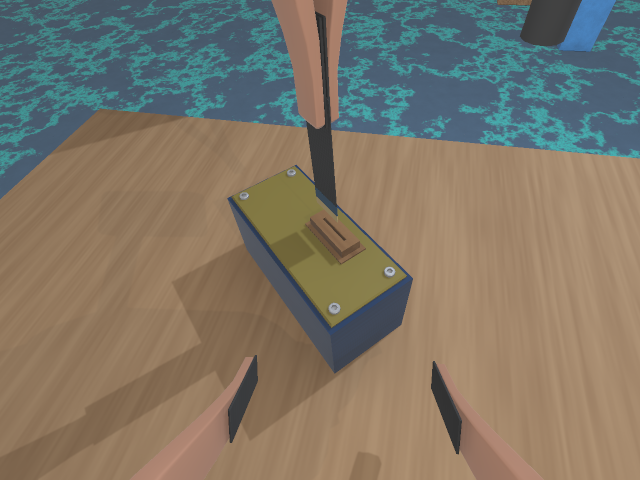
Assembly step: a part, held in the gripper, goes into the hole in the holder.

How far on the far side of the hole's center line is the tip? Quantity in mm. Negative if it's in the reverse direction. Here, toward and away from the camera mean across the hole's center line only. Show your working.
Tip at (327,211), hole at (334,228)
Gap along the axis ≈ 7.2 mm
Pushed straight in, it lands at (328,221)
Its miss has a component of 7.1 px farther from the camera
Scale that way ≈ 1.61 px/mm
Offset = 7.1 / 1.61 = 4.4 mm
=> +4.4

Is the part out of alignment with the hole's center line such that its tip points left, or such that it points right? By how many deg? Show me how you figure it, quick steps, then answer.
Tip at (327,211)
30 mm back along its center line: (321,160)
If it were straight, that would be at (323,160)
The difference has a component of 1.5 px left
At about 2.54 px/mm, that's 1.5 / 2.54 = 0.6 mm
Its upper end leans asin(0.6 / 30) = 1° that way, so its tip points right
=> 1 degree right

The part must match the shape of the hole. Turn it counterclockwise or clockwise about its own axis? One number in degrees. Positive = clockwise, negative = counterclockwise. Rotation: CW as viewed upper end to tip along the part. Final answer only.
0

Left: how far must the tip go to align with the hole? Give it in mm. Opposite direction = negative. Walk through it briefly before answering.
Tip at (327,211), hole at (334,228)
Gap along the axis ≈ 7.2 mm
Pushed straight in, it lands at (328,221)
Its miss has a component of 5.5 px left
Scale that way ≈ 2.12 px/mm
Offset = 5.5 / 2.12 = 2.6 mm
=> -2.6
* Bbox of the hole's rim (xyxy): [322, 217, 345, 240]
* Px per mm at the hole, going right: 2.1
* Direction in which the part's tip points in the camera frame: [0.08, 0.61, 0.79]
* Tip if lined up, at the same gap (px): (333,218)
